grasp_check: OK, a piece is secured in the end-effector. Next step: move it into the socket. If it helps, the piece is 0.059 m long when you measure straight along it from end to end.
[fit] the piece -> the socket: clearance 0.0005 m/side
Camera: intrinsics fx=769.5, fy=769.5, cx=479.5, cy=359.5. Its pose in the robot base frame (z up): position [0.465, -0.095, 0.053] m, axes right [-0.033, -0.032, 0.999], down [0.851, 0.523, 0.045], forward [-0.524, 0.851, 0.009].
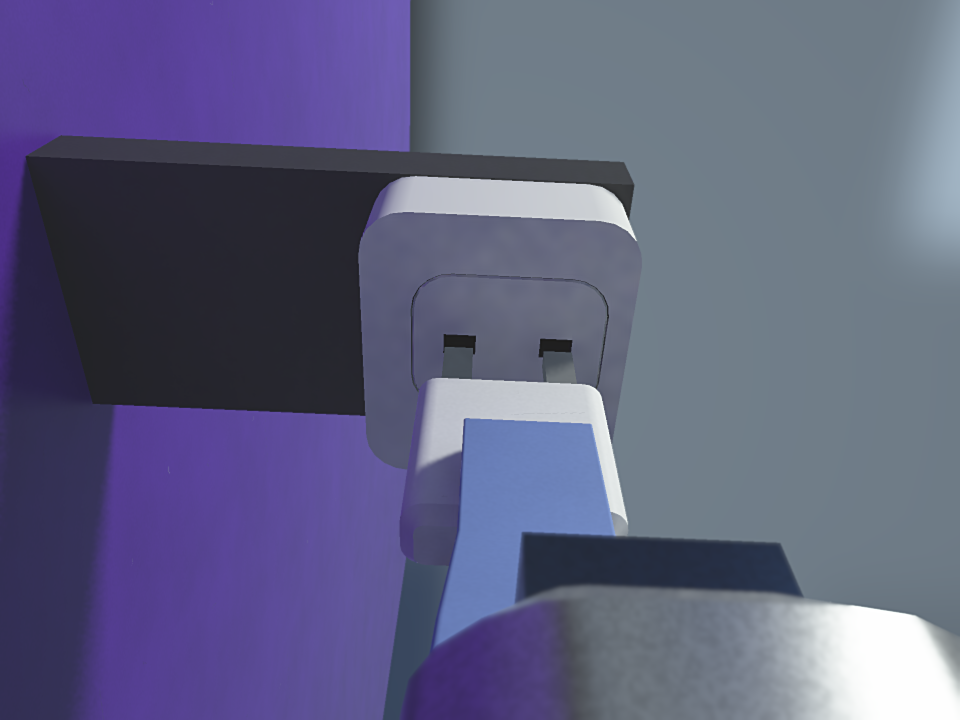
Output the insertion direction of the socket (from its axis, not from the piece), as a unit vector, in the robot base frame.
[-0.90, 0.45, 0.00]

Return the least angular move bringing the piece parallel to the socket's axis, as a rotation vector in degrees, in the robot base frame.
[0, 0, 0]

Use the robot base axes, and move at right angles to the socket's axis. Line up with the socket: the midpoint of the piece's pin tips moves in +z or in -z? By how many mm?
0 mm

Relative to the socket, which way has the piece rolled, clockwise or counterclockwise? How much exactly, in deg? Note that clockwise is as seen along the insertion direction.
0 degrees

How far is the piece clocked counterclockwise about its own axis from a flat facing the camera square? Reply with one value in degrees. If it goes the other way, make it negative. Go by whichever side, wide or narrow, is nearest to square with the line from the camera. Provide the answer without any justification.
-5

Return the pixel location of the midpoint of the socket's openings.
(507, 346)

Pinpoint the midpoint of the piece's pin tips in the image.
(507, 356)

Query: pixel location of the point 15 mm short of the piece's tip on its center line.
(508, 393)

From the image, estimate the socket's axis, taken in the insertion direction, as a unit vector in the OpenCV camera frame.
[0.02, -0.53, 0.85]

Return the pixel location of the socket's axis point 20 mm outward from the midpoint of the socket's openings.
(508, 396)

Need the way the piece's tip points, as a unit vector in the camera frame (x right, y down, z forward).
[0.02, -0.53, 0.85]

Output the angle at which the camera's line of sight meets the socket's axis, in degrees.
31

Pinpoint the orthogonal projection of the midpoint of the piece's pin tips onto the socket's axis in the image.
(507, 356)

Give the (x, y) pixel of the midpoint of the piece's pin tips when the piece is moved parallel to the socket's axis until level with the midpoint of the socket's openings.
(507, 346)
